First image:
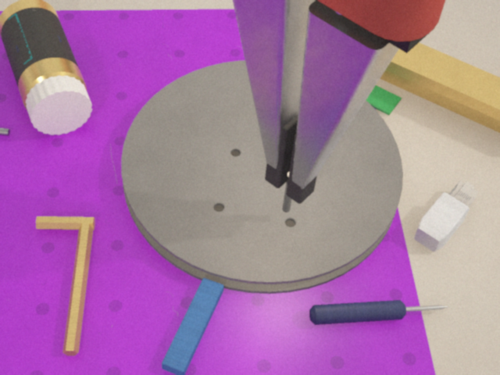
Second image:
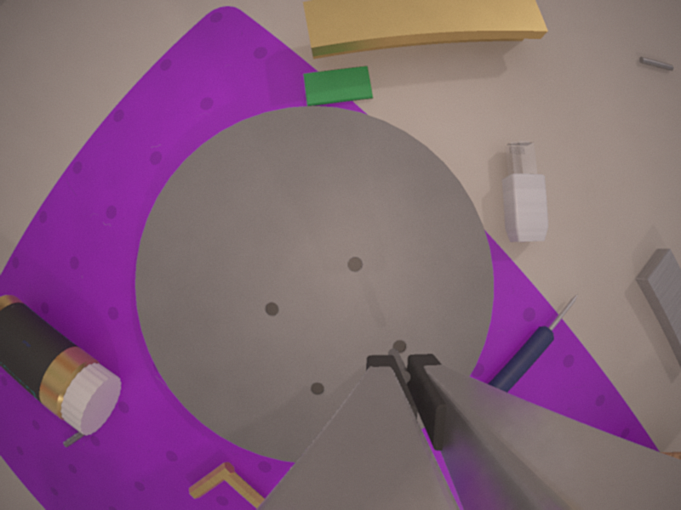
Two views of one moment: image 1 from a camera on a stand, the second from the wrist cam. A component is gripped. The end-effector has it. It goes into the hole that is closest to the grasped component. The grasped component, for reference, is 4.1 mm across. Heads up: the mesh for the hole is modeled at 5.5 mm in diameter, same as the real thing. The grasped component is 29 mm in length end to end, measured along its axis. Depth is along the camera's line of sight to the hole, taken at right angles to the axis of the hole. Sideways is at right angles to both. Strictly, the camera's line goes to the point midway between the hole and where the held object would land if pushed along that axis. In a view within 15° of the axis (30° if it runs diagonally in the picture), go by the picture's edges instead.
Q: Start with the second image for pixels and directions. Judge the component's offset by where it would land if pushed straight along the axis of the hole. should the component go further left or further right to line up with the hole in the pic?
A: further right
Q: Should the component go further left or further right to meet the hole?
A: right
